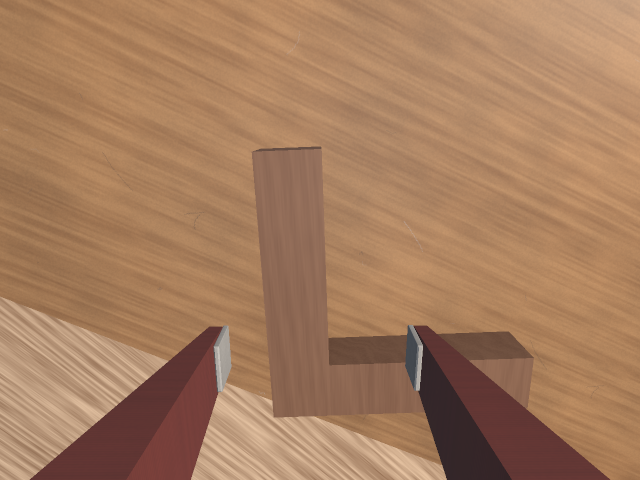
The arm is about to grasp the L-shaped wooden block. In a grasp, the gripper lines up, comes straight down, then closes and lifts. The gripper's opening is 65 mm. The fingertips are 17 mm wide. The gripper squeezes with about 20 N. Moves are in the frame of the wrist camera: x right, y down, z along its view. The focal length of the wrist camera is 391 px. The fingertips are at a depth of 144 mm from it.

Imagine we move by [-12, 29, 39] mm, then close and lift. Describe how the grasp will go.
A finger hits the L-shaped wooden block on the way in.

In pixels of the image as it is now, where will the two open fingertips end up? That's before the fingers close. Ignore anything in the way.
[222, 384] and [361, 384]

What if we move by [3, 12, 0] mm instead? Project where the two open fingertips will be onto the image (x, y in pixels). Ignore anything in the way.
[237, 378] and [413, 377]

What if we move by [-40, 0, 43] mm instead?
[167, 322] and [303, 321]
